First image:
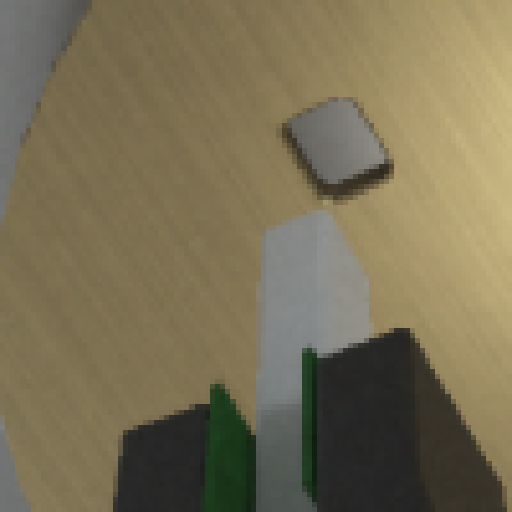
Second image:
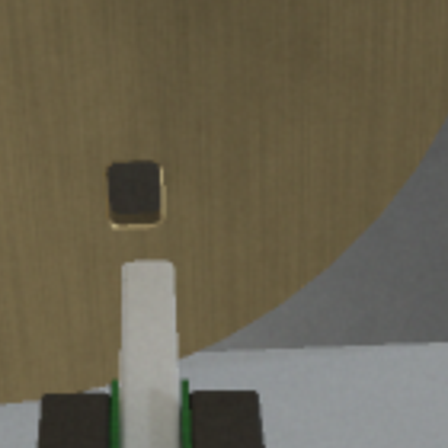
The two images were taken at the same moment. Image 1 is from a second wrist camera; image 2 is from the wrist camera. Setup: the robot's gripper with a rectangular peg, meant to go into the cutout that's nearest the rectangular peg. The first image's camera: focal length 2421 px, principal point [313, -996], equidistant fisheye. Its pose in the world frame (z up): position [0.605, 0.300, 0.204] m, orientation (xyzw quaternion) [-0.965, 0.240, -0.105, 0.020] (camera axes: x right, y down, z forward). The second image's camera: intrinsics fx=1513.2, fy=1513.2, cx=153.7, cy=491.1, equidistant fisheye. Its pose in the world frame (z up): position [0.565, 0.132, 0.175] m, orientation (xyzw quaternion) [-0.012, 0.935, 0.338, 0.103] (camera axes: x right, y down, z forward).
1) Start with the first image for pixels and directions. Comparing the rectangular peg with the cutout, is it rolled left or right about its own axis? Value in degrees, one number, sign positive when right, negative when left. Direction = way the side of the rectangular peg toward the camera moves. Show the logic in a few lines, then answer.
Across its tip, its midline runs from [279, 271] to [349, 243]
Matched to the cutout, that would run from [280, 272] to [348, 242]
So it's rolled about 2° right
=> 2
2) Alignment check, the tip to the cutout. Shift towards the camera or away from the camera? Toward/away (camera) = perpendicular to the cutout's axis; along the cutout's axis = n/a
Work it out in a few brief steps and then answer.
The first image: tip at [314, 257], cutout at [337, 151]
The second image: tip at [148, 289], cutout at [134, 195]
Let g be the gap along the axis, d the offset away from the first image's camera, and s the offset to the right in the first image
s ≈ -1.9 mm
In the first image it looks 8.0 mm out along the axis: 0.47 g + 0.88 d + 0.01 s = 8.0
In the second image it looks 10.2 mm out along the axis: 0.47 g - 0.81 d - 0.35 s = 10.2
Solving: g = 18.7 mm, d = -0.9 mm
=> Away
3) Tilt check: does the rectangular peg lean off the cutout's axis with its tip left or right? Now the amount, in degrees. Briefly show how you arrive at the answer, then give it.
Tip at [314, 257]
10 mm back along its center line: [315, 327]
If it were straight, that would be at [315, 327]
The difference has a component of 0.0 px right
At about 14.57 px/mm, that's 0.0 / 14.57 = 0.0 mm
Its tail end leans asin(0.0 / 10) = 0° that way
=> 0 deg
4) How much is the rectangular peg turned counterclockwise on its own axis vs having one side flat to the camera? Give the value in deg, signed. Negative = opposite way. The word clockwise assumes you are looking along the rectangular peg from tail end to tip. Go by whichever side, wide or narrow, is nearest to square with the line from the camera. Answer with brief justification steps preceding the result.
Across its tip, its midline runs from [279, 271] to [349, 243]
Square to the camera, that would run from [276, 257] to [352, 256]
So it's rolled about 25° counterclockwise
=> 25
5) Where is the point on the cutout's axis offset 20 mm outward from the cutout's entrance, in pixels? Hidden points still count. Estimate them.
[341, 274]
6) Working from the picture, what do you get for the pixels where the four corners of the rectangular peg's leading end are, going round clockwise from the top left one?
[256, 231], [326, 203], [371, 282], [303, 309]
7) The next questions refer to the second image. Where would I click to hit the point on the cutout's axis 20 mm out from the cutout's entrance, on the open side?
[134, 283]
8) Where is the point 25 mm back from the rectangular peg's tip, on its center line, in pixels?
[150, 429]
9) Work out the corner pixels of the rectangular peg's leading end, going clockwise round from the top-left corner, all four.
[121, 259], [173, 259], [174, 319], [123, 320]
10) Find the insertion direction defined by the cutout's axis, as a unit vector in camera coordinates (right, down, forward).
[-0.01, -0.64, 0.77]
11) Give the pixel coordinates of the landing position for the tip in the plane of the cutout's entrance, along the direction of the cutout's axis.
[146, 206]
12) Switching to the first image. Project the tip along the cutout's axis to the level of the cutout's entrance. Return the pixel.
[312, 142]
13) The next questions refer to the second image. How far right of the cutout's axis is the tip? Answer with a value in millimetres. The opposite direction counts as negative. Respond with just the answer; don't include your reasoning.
1.4
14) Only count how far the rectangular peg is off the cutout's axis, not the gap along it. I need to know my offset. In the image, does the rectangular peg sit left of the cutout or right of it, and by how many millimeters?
Right of it, 1.4 mm
